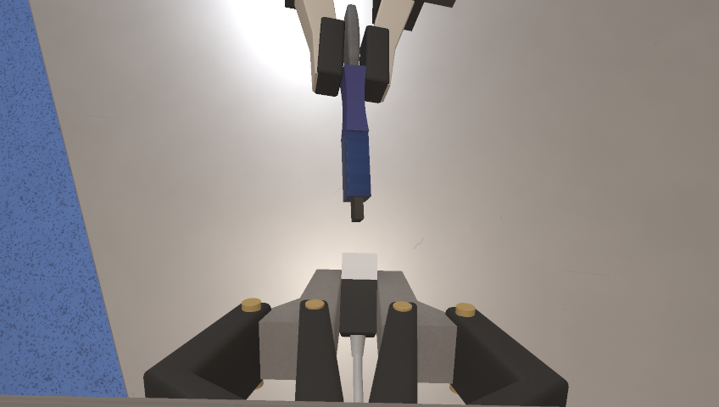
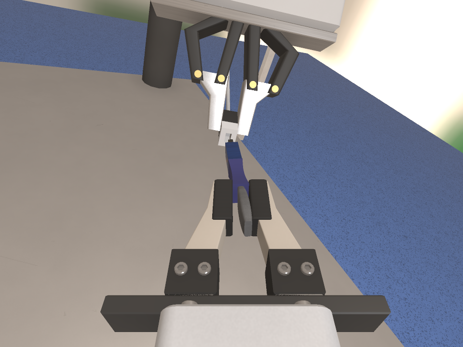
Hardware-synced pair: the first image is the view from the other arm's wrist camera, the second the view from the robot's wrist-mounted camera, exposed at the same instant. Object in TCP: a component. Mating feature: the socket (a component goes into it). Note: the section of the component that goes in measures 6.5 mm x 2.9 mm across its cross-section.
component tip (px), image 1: [357, 220]
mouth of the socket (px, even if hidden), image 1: [359, 258]
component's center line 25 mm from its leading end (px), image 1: [354, 147]
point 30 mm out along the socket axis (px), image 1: [361, 176]
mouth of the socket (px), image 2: [227, 137]
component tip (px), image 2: [230, 143]
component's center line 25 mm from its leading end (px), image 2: [234, 164]
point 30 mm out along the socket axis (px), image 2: [227, 167]
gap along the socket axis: 11.8 mm
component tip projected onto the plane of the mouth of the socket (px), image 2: [230, 133]
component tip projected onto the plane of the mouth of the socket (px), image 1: [356, 255]

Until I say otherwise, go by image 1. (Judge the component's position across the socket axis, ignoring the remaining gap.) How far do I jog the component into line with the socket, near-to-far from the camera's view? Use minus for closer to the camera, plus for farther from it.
+4.0 mm

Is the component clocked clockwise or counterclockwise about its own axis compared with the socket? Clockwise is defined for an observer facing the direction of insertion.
counterclockwise

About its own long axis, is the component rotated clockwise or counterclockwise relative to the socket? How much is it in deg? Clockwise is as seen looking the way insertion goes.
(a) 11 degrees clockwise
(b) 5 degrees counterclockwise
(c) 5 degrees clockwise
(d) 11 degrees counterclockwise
d

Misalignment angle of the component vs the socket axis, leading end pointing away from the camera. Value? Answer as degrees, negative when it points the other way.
10

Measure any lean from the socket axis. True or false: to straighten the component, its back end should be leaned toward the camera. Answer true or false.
false

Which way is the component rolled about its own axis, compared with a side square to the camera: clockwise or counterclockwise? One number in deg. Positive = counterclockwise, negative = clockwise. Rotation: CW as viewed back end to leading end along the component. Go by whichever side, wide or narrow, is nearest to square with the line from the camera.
12

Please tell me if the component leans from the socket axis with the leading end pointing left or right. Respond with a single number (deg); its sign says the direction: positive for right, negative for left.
4

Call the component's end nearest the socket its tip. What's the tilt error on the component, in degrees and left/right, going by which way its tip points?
4° right

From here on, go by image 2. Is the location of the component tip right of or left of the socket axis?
right

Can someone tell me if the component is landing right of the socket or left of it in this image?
It's landing right of it.
